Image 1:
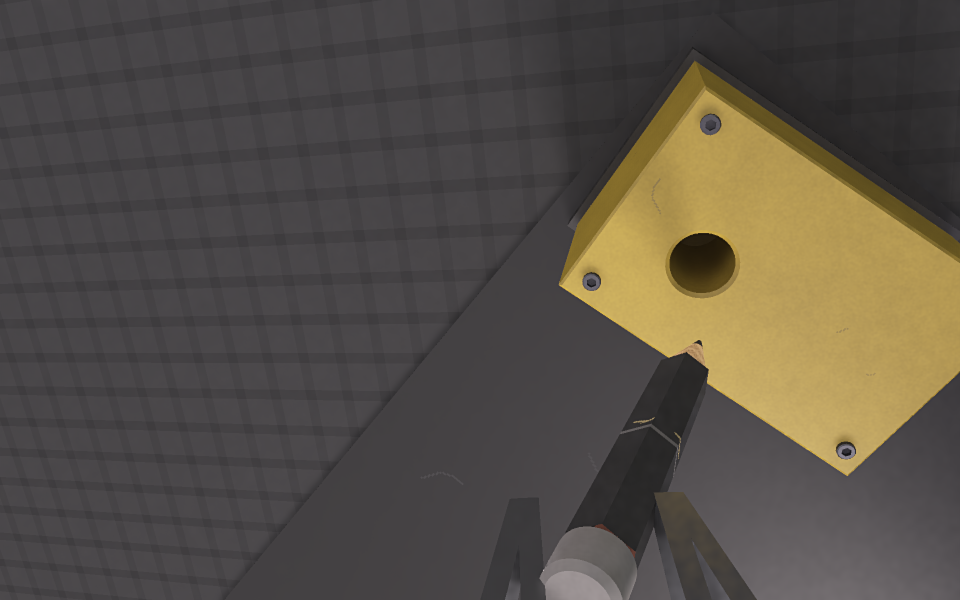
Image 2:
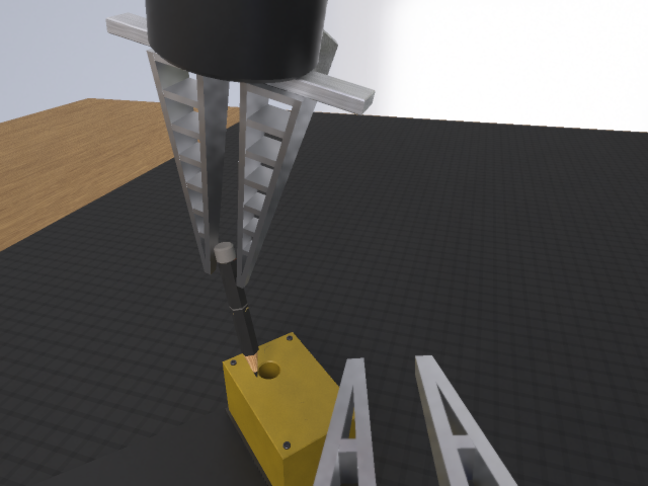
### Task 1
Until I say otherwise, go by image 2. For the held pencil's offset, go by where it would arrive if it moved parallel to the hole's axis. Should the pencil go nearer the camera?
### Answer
No

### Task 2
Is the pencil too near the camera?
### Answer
Yes

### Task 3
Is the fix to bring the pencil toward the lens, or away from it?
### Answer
Away from the lens, 12 mm.

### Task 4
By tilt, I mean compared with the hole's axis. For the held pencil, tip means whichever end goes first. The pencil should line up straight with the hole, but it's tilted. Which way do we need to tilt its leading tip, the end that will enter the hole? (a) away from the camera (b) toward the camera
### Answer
a

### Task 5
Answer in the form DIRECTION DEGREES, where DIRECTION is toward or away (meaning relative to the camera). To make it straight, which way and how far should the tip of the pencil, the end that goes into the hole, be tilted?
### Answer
away 9

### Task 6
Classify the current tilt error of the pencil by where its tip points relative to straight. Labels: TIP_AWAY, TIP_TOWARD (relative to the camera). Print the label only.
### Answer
TIP_TOWARD

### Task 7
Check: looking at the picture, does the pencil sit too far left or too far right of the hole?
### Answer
Too far left

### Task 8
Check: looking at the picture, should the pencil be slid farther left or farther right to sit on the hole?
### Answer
Farther right

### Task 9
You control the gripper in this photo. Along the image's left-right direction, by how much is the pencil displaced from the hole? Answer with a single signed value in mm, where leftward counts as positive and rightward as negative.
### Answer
+8 mm

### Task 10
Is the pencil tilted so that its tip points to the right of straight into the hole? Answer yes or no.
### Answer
yes

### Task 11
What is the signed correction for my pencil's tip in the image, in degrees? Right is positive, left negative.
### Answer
-8°

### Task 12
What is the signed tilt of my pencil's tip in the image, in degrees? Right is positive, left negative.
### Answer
8°
